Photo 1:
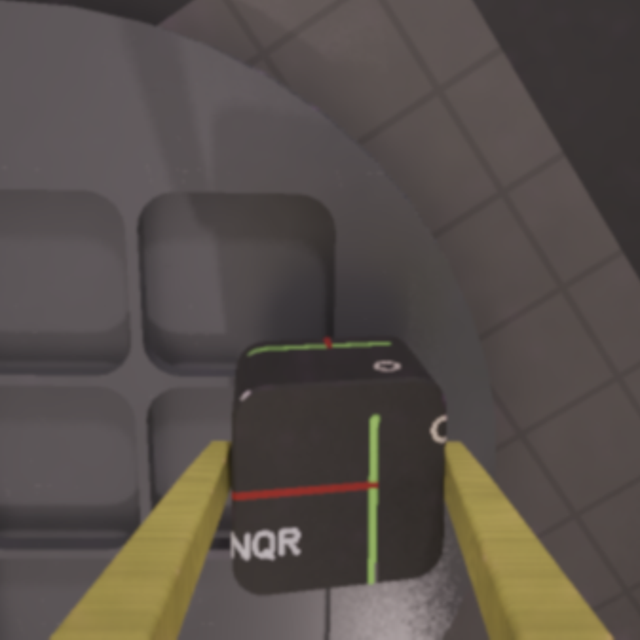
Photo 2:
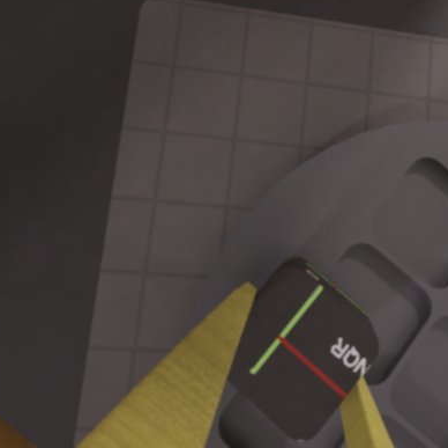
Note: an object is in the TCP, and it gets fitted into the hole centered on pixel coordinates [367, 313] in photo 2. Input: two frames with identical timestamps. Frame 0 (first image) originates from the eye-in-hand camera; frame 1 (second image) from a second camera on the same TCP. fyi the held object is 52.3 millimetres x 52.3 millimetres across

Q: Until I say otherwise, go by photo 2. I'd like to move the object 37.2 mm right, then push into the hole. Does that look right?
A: Not yet. Tilt the object's back end 10.7° right, pivoting on its leading end. Then make that move, and guide it straight in.
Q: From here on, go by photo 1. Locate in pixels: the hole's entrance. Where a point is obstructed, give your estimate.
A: [240, 471]
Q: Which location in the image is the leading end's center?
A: [325, 423]
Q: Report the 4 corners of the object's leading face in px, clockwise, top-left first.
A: [238, 344], [409, 336], [407, 497], [239, 512]
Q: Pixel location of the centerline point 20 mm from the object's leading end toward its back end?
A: [334, 457]
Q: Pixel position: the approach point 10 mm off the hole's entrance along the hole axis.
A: [235, 492]
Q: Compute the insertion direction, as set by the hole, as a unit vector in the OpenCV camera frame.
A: [-0.02, -0.19, 0.98]
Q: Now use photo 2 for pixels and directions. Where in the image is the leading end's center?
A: [300, 326]
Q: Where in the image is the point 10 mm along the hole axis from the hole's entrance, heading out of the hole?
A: [372, 318]
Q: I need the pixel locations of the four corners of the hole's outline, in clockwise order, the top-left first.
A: [358, 234], [440, 302], [376, 395], [289, 323]
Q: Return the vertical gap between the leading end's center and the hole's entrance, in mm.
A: 12.4
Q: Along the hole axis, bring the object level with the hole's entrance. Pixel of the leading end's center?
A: [298, 319]
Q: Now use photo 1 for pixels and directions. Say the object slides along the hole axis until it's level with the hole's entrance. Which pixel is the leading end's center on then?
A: [326, 401]
